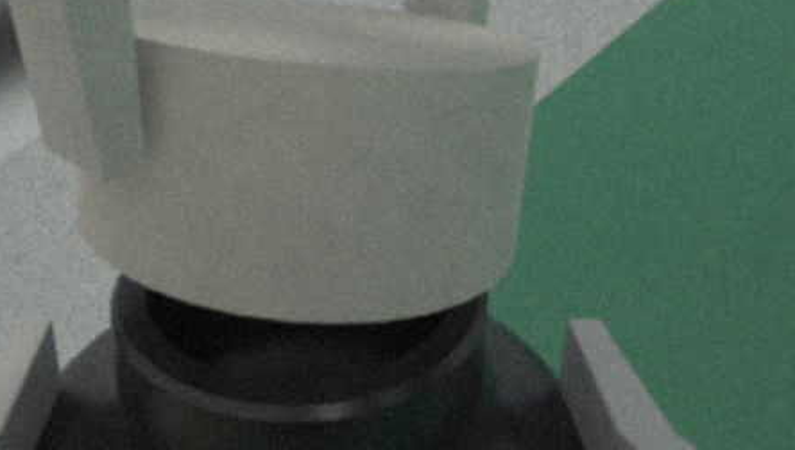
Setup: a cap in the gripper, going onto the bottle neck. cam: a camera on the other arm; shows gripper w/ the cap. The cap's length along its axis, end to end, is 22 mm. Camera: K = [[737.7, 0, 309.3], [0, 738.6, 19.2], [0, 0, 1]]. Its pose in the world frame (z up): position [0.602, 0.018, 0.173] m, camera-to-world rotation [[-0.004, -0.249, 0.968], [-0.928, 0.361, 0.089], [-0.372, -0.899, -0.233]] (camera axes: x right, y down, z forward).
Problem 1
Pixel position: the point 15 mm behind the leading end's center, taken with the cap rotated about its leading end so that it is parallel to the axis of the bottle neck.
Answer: (293, 89)

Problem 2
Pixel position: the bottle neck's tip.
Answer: (299, 272)

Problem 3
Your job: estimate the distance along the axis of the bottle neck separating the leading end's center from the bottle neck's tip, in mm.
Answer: 8 mm

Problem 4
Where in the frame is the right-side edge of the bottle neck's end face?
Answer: (475, 266)

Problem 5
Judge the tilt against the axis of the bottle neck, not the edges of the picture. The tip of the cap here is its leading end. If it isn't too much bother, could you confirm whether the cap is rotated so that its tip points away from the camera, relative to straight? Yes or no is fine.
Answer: No

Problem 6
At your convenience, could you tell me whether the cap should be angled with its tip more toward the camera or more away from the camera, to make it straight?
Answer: Away

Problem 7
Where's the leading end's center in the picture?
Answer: (296, 210)

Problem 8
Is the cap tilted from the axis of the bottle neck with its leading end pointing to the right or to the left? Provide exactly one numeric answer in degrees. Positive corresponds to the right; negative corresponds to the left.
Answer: -6

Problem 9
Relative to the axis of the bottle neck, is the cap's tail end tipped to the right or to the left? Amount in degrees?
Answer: right, 6°

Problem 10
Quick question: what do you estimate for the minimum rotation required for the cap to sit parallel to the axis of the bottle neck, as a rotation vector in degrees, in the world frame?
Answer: [-6, -7, -3]

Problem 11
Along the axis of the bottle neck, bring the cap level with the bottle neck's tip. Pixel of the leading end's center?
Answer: (298, 271)

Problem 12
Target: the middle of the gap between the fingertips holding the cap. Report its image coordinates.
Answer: (307, 83)

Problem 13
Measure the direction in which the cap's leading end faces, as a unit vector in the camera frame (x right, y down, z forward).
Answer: [-0.09, 0.99, 0.13]

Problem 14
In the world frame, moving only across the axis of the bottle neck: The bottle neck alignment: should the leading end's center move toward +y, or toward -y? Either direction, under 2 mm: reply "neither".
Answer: neither

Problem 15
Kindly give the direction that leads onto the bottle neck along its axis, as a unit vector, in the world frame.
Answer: [0.00, 0.36, -0.93]

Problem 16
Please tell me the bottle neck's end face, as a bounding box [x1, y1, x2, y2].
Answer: [117, 188, 480, 406]
